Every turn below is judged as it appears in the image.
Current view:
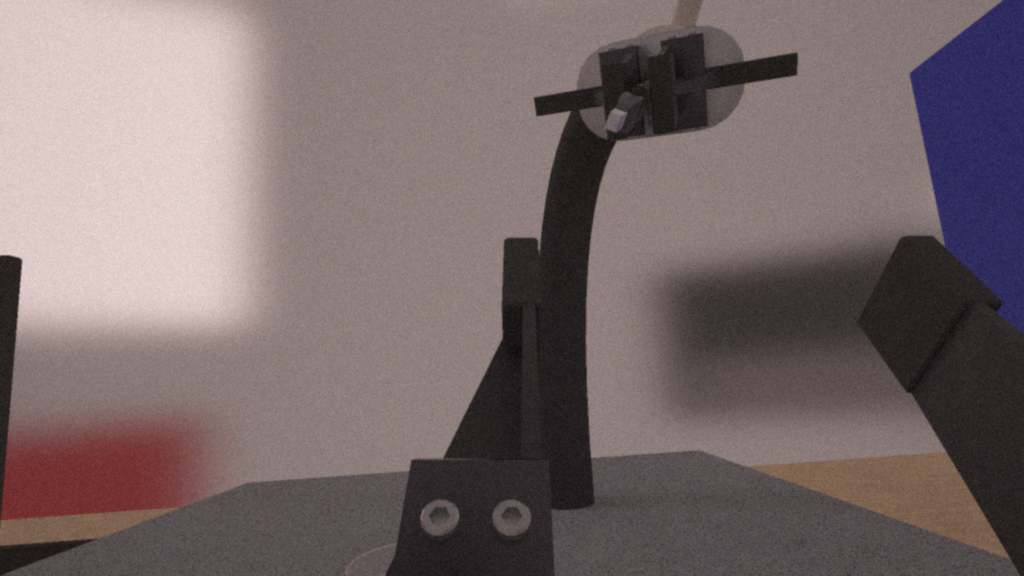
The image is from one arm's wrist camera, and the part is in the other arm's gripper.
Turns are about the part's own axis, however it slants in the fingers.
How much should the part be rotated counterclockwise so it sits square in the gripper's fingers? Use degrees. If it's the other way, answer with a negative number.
27
